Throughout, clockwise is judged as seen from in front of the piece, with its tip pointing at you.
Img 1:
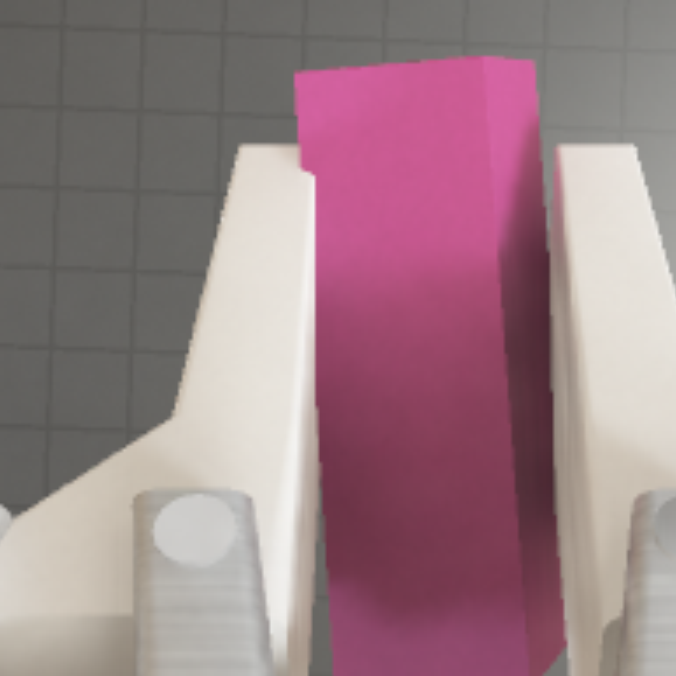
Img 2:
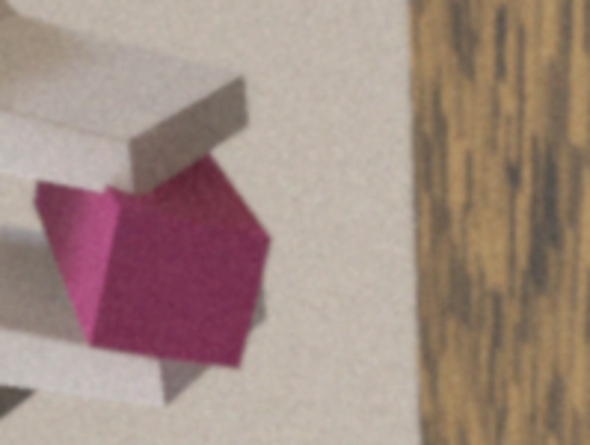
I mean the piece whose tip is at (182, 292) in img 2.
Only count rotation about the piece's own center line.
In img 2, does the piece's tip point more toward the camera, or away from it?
Toward
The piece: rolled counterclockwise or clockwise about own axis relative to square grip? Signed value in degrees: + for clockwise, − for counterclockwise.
19
